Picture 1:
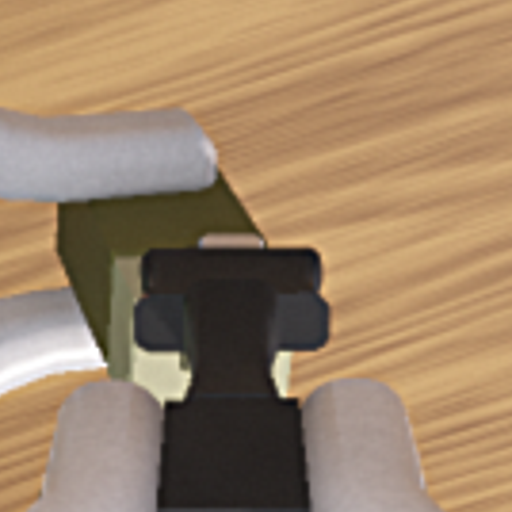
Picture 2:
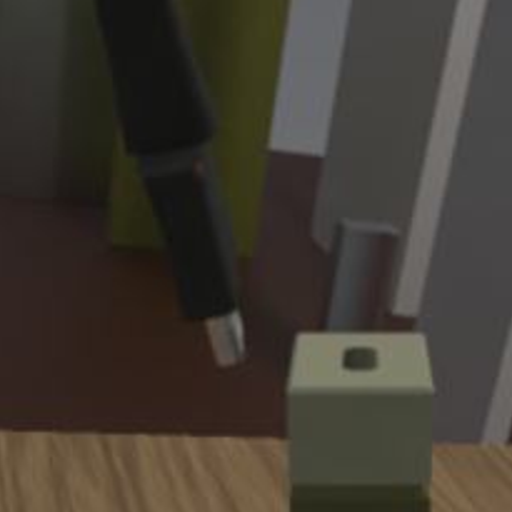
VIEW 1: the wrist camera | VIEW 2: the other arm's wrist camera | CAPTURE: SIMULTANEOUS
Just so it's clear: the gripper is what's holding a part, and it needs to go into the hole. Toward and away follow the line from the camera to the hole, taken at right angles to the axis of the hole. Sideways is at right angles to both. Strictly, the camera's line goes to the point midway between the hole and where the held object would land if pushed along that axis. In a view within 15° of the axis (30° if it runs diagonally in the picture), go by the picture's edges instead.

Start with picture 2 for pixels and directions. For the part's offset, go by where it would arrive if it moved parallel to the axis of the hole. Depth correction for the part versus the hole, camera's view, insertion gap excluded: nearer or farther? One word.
nearer

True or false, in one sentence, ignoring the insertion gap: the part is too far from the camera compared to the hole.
True, it is too far from the camera.

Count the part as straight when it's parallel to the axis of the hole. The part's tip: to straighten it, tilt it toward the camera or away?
Toward, by 15.7°.

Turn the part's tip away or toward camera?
toward

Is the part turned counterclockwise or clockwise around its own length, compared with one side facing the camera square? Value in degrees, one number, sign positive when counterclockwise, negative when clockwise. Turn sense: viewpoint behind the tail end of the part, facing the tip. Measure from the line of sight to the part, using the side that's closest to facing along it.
-7.7
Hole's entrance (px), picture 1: x=213, y=356
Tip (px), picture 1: x=230, y=247
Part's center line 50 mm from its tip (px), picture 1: x=232, y=453
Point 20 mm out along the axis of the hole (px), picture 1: x=270, y=464
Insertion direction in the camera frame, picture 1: [-0.27, -0.48, 0.83]
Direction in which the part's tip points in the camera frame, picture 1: [0.00, -0.34, 0.94]
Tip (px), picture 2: x=230, y=347
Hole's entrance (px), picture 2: x=360, y=358
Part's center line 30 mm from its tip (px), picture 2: x=145, y=38
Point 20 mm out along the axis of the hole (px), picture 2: x=360, y=145
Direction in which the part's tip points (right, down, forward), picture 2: [0.15, 0.74, 0.65]
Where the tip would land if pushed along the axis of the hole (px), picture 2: x=230, y=357
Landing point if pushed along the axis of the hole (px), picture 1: x=228, y=243
